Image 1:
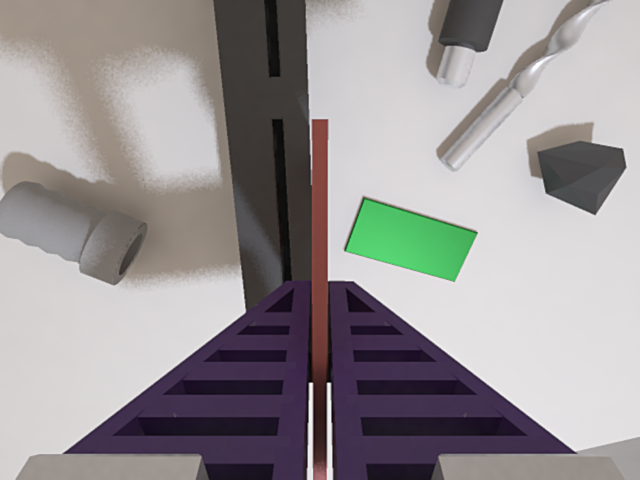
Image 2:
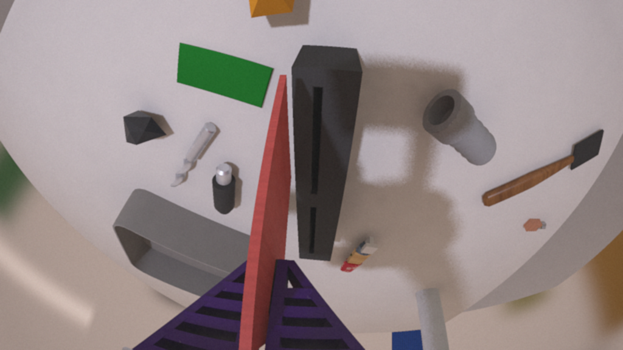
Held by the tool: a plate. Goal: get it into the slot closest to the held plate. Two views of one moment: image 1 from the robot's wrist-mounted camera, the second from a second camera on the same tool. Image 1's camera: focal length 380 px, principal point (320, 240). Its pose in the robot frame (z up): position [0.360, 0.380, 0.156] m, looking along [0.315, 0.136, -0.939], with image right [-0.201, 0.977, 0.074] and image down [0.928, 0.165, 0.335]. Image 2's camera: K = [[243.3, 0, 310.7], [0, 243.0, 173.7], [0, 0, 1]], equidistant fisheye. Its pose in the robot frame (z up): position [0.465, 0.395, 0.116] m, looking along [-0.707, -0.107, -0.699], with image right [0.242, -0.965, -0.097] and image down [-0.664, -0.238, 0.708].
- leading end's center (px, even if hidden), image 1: (319, 251)
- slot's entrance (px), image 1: (283, 215)
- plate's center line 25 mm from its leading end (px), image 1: (319, 267)
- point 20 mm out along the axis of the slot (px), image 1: (282, 234)
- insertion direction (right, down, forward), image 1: [-0.07, -0.34, 0.94]
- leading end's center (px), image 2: (286, 137)
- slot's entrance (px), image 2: (315, 150)
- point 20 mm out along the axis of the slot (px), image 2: (311, 183)
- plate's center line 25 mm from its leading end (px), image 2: (280, 190)
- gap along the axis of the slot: 6 mm
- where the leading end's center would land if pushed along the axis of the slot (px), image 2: (289, 128)
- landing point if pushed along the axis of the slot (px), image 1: (318, 244)

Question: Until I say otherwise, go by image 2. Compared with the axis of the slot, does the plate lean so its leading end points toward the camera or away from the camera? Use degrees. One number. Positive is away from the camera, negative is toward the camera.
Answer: -11

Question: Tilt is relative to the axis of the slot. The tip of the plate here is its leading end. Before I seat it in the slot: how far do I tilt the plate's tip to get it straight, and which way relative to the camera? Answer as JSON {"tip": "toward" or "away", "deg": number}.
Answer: {"tip": "away", "deg": 11}

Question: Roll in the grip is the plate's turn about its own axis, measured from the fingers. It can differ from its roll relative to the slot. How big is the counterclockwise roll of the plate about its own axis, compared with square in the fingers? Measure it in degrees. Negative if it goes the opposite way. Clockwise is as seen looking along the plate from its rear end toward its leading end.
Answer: 0

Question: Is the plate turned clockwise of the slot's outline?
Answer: Yes.

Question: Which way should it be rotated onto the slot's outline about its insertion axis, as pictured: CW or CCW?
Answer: CCW

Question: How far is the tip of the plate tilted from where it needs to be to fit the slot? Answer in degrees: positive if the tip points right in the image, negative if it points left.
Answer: -6°

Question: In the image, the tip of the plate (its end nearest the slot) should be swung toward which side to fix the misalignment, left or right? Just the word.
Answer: right

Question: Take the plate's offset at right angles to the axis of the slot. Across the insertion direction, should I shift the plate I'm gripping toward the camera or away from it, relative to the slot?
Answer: I should shift it away from the camera.
